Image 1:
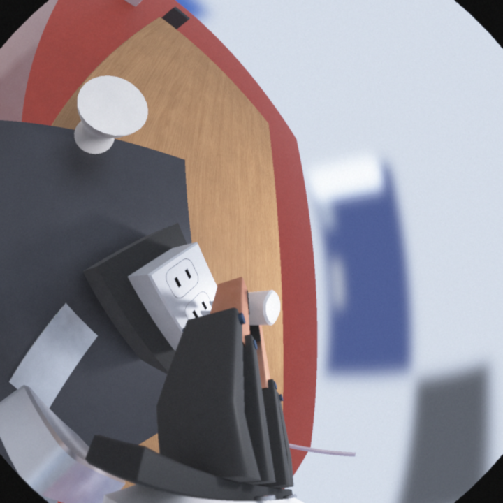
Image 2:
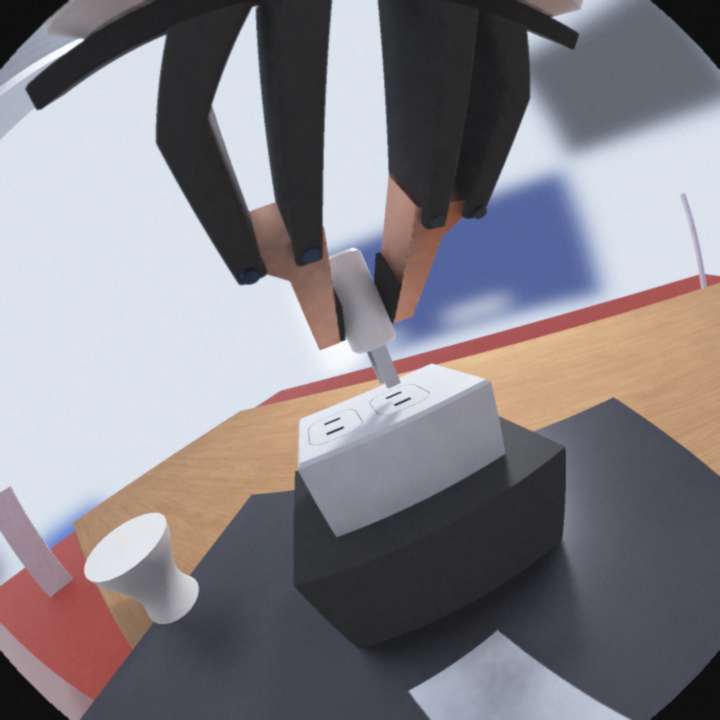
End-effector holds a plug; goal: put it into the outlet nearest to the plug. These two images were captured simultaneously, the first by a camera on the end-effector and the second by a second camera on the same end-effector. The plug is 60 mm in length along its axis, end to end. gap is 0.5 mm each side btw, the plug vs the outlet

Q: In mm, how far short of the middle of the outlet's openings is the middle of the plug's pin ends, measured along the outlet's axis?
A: 8 mm

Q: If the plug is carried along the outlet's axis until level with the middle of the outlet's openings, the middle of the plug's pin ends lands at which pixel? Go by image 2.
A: (395, 399)

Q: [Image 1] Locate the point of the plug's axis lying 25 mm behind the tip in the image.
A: (230, 309)

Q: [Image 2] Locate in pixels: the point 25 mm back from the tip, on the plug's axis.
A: (368, 331)

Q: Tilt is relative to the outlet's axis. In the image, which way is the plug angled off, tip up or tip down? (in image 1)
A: Tip down

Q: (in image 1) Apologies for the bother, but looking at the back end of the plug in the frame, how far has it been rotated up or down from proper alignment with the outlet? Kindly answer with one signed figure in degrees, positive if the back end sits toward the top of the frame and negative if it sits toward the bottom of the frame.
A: +3°

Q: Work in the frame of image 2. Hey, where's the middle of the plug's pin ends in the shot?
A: (390, 383)

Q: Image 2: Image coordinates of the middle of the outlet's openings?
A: (397, 398)

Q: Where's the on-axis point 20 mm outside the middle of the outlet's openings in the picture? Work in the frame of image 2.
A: (383, 357)

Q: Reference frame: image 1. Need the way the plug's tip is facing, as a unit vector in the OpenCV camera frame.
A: [-0.85, 0.18, 0.50]

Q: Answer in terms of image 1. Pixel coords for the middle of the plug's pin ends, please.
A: (206, 309)

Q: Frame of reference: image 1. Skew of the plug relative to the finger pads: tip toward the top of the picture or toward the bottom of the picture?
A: Down

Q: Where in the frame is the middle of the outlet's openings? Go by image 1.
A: (200, 310)

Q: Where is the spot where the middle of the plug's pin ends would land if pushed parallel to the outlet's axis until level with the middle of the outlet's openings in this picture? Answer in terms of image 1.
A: (199, 308)

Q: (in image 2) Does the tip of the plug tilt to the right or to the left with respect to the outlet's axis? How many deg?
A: 2 degrees right

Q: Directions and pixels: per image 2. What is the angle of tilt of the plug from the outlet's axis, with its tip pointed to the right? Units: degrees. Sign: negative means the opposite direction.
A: 2
